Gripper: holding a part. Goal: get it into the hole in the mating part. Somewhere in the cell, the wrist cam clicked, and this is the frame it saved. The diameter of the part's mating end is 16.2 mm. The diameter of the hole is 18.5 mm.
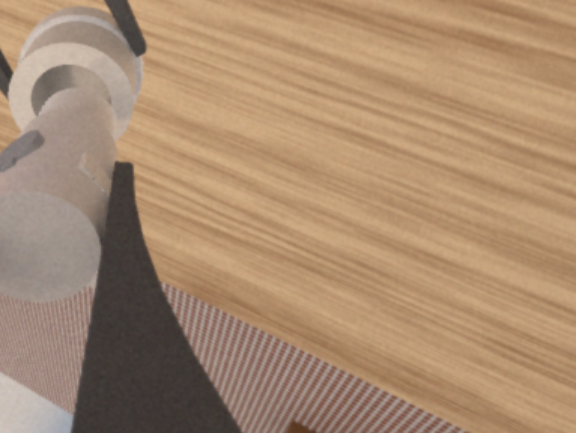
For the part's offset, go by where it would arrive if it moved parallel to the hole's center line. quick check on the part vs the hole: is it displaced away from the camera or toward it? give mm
toward the camera, 2.7 mm

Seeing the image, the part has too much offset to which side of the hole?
The right

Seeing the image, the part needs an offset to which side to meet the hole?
The left

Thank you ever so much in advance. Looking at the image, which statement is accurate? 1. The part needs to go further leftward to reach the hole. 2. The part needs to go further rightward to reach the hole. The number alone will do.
1

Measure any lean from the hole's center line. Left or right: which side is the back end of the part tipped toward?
Left

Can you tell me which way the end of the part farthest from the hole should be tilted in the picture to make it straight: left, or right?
Right

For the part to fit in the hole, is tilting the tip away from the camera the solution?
No

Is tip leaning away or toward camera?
away

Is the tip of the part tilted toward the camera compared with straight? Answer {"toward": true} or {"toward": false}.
{"toward": false}
